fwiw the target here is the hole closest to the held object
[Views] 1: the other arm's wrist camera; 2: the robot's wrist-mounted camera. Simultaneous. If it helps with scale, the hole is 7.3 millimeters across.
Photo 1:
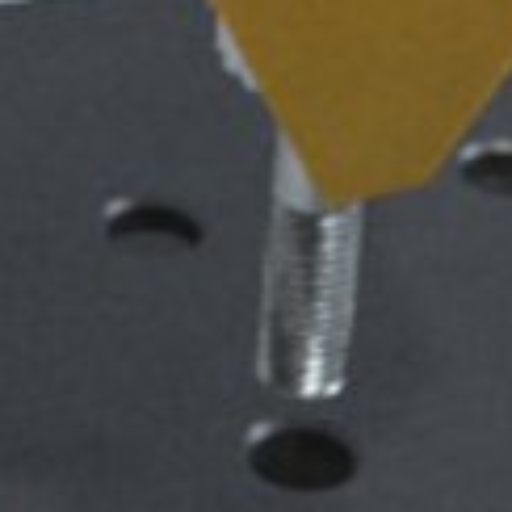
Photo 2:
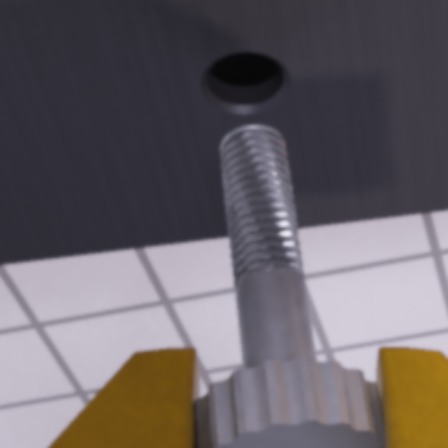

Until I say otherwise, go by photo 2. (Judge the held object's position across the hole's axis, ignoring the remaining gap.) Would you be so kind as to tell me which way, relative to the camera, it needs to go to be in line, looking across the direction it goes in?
Toward the camera
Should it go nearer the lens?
Yes
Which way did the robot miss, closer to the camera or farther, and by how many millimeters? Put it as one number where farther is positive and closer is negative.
+1 mm
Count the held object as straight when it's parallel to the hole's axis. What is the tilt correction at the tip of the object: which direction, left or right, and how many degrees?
Right, 3.2°
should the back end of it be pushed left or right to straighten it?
left
